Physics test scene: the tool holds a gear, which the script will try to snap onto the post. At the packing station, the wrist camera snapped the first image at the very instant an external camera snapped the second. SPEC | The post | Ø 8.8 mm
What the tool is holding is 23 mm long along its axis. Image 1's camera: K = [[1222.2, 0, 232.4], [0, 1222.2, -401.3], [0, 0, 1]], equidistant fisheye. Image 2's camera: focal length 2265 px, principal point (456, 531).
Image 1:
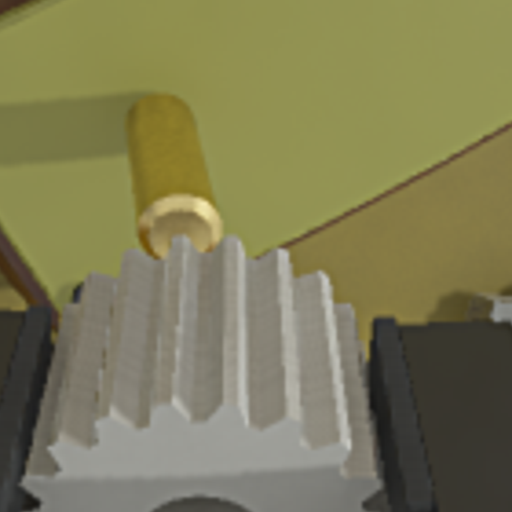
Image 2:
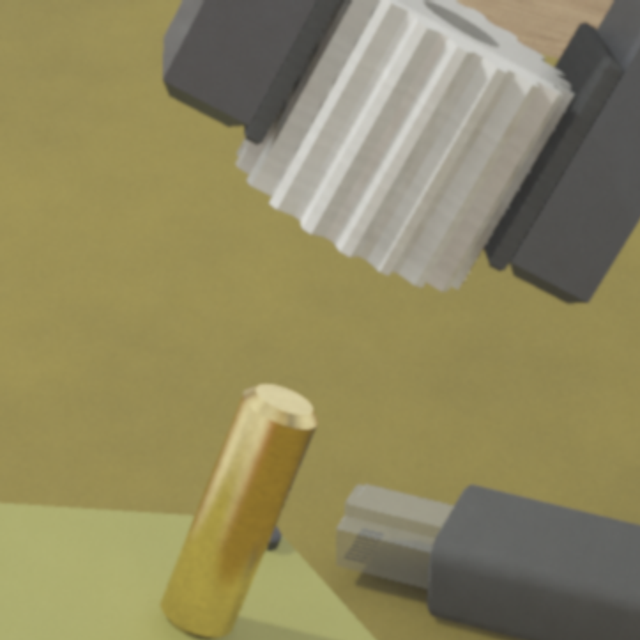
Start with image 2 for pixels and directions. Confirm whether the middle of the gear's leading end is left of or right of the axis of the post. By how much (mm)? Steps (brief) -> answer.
Leading end at (350, 219), post at (284, 399)
Gap along the axis ≈ 21.2 mm
Pushed straight on, it lands at (279, 394)
Its miss has a component of 6.2 px left
Scale that way ≈ 9.25 px/mm
Offset = 6.2 / 9.25 = 0.7 mm
Answer: left, 0.7 mm
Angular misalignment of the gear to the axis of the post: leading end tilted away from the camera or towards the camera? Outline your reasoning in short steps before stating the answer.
If it were straight, the gear would be seen about 74° from end-on
It's seen about 76° from end-on
Its tail end leans 76 - 74 = 2° away from the camera, so its leading end points towards the camera
Answer: towards
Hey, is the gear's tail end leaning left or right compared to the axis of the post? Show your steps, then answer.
Leading end at (350, 219)
20 mm back along its center line: (444, 53)
If it were straight, that would be at (421, 42)
The difference has a component of 25.3 px right
At about 9.84 px/mm, that's 25.3 / 9.84 = 2.6 mm
Its tail end leans asin(2.6 / 20) = 7° that way, so its leading end points left
Answer: right
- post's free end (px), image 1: (180, 235)
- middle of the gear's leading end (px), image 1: (208, 359)
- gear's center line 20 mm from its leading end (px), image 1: (203, 507)
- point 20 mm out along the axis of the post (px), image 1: (201, 343)
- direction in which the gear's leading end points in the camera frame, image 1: [0.00, -0.02, 1.00]
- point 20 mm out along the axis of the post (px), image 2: (351, 234)
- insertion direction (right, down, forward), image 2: [-0.38, 0.84, 0.38]
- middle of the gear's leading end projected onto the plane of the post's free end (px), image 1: (185, 243)
